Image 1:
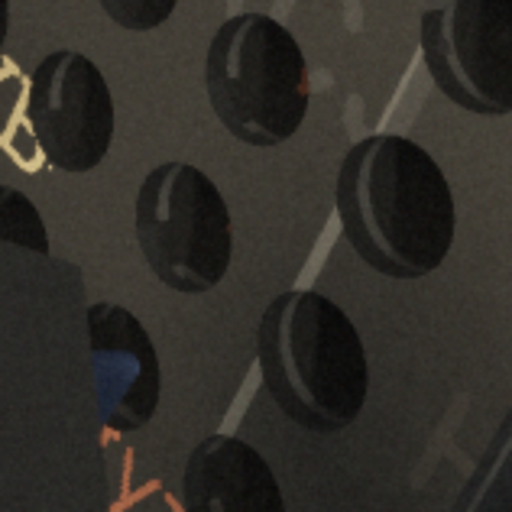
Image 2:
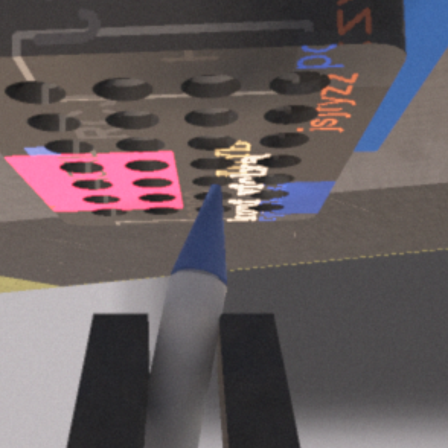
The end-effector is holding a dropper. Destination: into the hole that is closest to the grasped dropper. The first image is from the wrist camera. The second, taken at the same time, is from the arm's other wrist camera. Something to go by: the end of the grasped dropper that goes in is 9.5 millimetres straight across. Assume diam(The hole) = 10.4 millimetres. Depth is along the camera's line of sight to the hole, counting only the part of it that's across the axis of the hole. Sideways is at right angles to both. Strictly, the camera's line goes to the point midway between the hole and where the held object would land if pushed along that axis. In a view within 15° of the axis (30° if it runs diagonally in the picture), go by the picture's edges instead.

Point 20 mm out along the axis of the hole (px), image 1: x=132, y=415
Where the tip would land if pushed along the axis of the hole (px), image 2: x=214, y=96
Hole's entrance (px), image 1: x=311, y=360
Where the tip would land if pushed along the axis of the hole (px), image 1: x=269, y=325
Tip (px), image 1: x=127, y=365
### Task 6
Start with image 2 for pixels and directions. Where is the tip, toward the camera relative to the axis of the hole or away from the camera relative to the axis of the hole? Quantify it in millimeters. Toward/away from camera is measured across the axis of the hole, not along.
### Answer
Away, 4.3 mm
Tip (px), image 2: x=216, y=186
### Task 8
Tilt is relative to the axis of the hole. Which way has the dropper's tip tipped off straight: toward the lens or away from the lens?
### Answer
Away from the lens, by 14°.
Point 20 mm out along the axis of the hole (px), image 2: x=213, y=202
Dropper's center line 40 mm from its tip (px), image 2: x=173, y=411
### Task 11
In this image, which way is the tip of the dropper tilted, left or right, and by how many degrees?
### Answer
Right, 11 degrees
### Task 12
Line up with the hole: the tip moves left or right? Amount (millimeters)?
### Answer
Left, 0.6 mm
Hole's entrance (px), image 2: x=210, y=86
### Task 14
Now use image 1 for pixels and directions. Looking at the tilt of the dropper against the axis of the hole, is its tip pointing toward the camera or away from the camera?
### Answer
Away
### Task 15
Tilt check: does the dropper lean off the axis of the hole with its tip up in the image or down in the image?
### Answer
Up
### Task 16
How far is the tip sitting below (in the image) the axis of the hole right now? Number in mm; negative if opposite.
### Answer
-3.2
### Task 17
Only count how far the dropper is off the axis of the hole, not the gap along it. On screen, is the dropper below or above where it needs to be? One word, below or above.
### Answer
above
